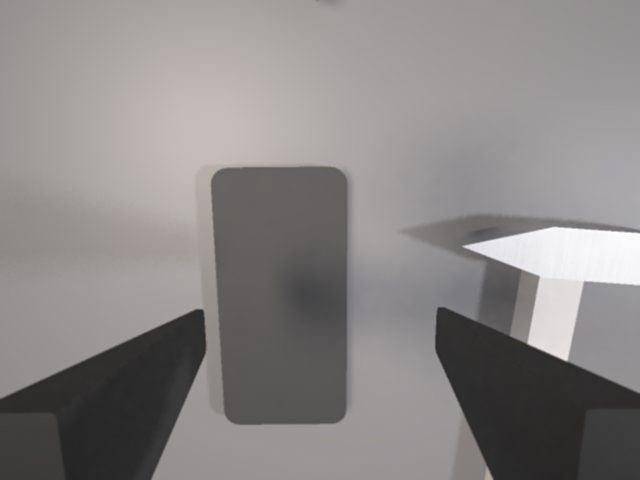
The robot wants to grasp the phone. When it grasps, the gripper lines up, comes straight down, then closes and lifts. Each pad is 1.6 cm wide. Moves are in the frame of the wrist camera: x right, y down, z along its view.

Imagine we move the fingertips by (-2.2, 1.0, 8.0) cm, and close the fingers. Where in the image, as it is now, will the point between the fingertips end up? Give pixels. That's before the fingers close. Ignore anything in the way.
(281, 316)

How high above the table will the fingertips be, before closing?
1.2 cm

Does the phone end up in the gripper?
No.

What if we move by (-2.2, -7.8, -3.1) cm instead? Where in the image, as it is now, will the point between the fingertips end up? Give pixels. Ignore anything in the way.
(243, 79)

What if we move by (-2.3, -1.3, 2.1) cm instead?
(265, 285)

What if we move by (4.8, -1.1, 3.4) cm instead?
(429, 286)

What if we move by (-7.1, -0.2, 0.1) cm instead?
(124, 323)

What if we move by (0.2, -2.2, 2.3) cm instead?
(324, 264)
